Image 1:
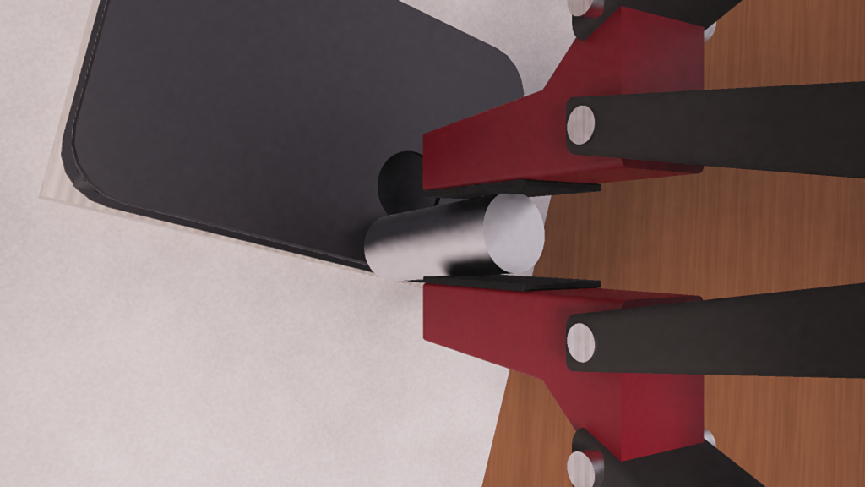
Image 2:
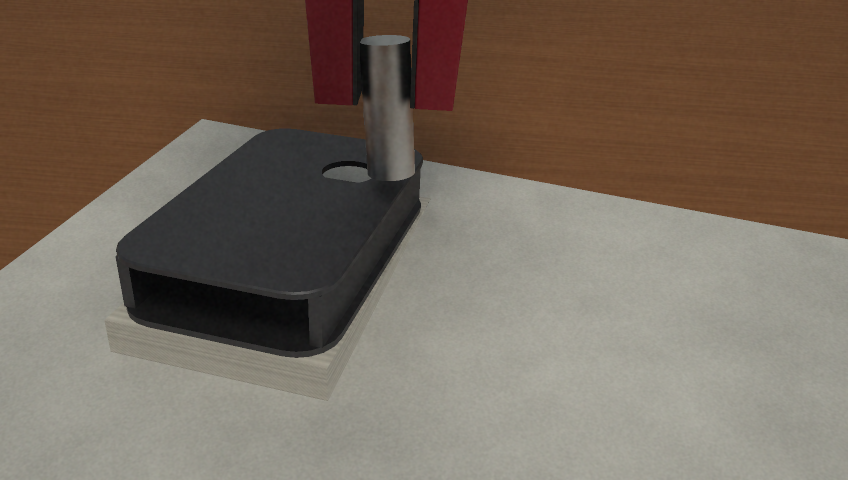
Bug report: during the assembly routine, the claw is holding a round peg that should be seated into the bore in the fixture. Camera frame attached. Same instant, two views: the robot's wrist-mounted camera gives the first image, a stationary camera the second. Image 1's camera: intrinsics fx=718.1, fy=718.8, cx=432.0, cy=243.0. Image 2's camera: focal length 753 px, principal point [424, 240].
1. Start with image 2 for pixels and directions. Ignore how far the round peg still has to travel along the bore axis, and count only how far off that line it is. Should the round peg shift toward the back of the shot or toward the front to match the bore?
Toward the back
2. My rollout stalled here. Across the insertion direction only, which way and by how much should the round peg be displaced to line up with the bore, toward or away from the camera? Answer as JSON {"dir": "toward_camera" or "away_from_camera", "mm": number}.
{"dir": "away_from_camera", "mm": 7.0}
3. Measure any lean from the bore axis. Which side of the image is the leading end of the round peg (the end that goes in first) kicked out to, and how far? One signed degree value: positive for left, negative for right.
-4°
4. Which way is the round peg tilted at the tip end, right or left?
Right
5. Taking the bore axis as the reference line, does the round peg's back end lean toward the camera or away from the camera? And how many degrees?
4° away
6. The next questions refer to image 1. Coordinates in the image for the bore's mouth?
[410, 188]
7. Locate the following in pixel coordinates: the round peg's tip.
[392, 248]
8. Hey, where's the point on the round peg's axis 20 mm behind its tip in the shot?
[455, 239]
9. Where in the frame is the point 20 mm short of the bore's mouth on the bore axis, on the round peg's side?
[467, 180]
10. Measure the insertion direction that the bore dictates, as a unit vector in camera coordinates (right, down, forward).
[-0.54, 0.00, 0.84]
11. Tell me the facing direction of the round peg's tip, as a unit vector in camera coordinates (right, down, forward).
[-0.58, 0.08, 0.81]
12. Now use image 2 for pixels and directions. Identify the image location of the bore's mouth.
[348, 171]
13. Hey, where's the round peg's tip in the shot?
[391, 172]
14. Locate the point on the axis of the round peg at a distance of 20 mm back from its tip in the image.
[387, 99]
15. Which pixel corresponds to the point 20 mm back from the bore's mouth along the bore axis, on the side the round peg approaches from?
[348, 103]
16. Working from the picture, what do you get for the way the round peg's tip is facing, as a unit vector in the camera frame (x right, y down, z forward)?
[0.03, 0.90, 0.44]
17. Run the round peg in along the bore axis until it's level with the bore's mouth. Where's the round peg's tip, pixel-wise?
[391, 183]
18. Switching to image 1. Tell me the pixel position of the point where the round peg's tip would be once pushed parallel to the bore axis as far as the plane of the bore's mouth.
[384, 248]
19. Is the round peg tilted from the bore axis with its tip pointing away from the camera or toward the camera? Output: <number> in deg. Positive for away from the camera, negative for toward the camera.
-4
